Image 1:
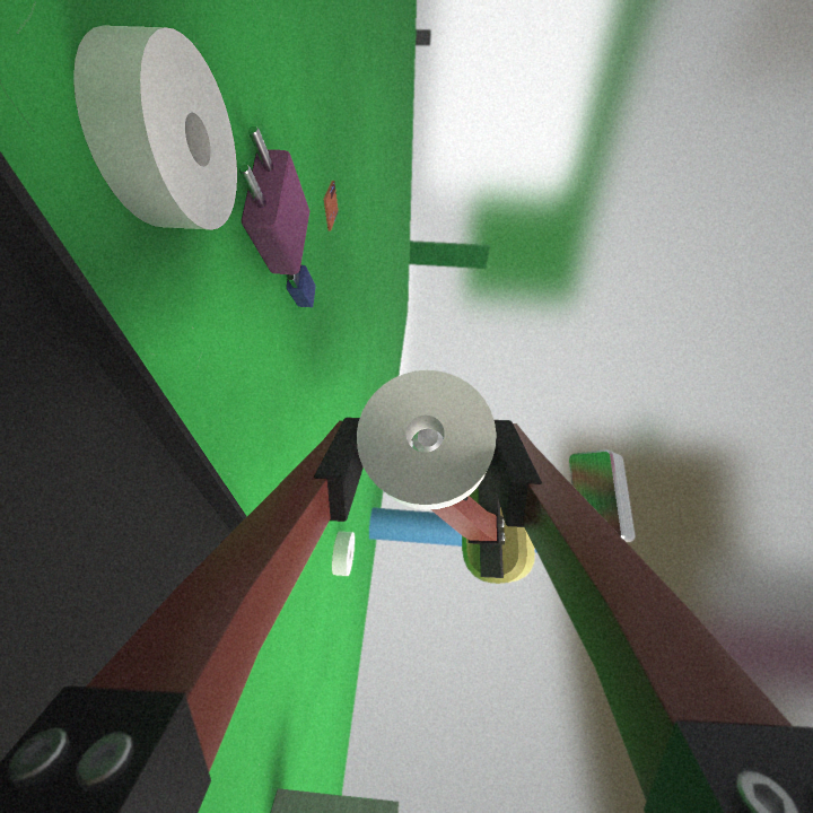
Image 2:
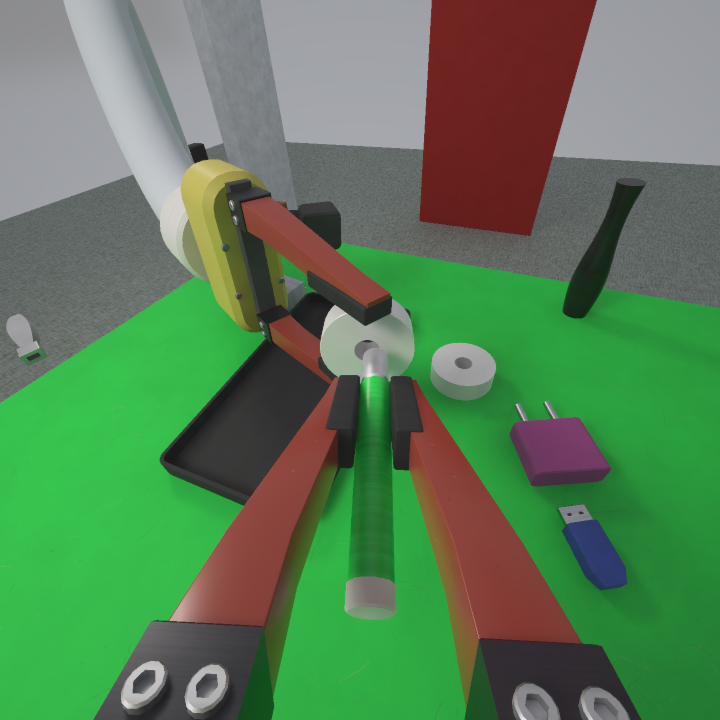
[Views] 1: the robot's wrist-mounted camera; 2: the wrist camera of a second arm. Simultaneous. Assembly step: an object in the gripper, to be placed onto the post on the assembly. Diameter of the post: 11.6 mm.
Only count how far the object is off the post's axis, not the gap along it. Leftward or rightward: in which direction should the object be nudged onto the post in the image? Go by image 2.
Rightward
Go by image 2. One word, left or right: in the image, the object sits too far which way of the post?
left
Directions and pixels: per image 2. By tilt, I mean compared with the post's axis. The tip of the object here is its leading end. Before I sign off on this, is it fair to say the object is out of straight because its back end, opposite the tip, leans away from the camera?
Yes
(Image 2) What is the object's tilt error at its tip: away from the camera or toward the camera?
The tip is off by 4° toward the camera.
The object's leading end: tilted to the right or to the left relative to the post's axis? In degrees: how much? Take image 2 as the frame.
Right, 1°
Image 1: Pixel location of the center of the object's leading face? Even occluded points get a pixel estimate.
(427, 445)
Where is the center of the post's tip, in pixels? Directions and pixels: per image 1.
(427, 436)
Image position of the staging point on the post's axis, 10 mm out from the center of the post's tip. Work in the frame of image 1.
(428, 428)
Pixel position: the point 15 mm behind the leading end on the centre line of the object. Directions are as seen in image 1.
(425, 433)
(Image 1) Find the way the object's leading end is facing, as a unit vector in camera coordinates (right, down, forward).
[0.11, 0.34, 0.93]
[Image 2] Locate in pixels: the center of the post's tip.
(375, 354)
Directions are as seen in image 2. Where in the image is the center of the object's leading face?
(367, 350)
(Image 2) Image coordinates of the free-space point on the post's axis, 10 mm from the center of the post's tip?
(375, 341)
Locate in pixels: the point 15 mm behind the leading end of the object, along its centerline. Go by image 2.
(367, 333)
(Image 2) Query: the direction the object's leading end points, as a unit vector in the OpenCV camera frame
[-0.03, 0.62, -0.78]
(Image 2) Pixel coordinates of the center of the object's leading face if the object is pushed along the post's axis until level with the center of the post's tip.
(367, 354)
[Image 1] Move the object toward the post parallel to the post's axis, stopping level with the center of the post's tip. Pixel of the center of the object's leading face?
(427, 447)
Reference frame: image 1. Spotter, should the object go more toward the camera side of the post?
No
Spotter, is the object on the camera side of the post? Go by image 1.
Yes
